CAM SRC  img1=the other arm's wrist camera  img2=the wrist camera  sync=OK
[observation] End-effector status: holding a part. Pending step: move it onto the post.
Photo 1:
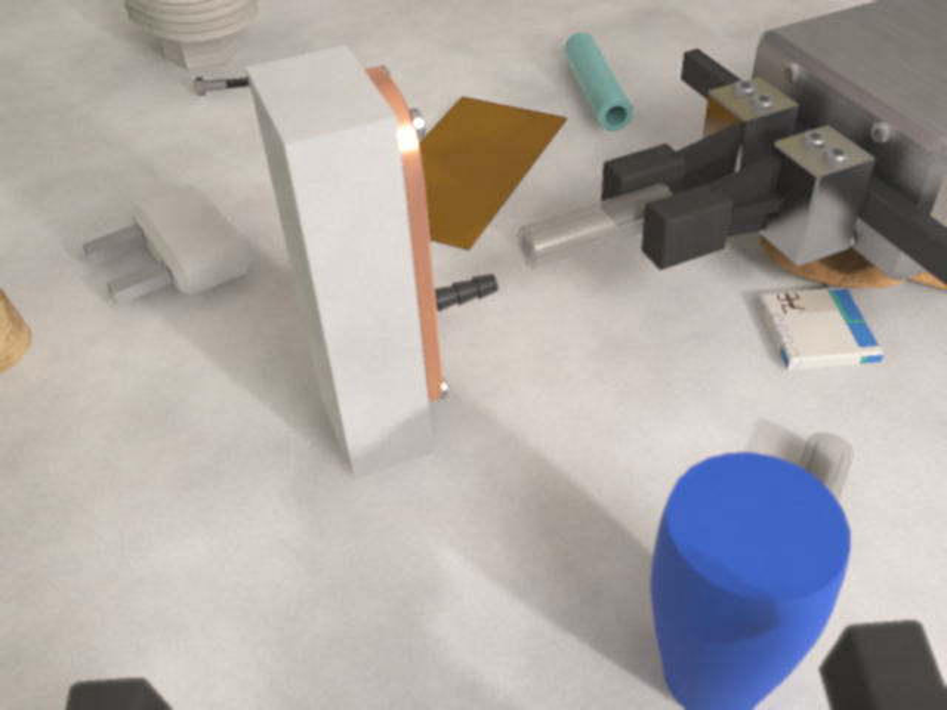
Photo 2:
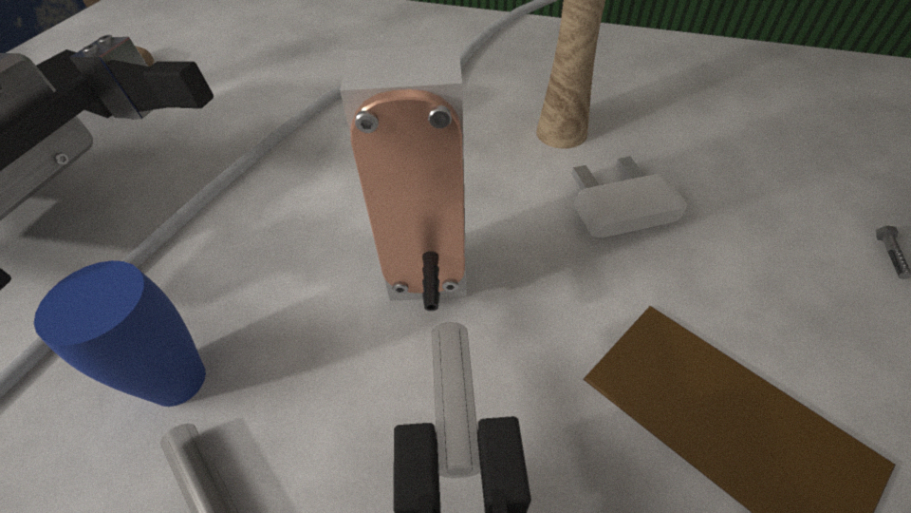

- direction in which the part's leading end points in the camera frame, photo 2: [-0.06, -0.77, 0.64]
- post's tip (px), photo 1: (494, 282)
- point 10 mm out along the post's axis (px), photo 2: (431, 335)
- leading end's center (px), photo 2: (449, 331)
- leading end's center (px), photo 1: (526, 248)
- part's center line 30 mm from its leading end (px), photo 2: (457, 434)
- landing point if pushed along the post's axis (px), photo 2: (448, 301)
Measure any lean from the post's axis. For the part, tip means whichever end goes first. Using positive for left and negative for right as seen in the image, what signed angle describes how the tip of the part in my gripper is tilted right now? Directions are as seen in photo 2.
2°
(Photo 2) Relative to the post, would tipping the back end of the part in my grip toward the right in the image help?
No
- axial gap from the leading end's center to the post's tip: 11 mm
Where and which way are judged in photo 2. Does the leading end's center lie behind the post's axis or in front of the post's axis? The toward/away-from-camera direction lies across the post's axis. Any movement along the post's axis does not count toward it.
in front
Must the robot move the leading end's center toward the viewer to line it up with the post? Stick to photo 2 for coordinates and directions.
no
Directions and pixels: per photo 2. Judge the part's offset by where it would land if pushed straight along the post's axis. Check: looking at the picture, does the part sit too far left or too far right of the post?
Too far right
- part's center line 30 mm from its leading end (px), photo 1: (633, 213)
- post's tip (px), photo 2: (431, 307)
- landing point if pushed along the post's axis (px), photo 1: (485, 260)
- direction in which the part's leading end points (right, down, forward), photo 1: [-0.91, 0.31, -0.26]
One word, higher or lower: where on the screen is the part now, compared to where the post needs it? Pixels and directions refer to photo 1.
higher
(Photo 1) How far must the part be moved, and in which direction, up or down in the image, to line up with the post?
6 mm down
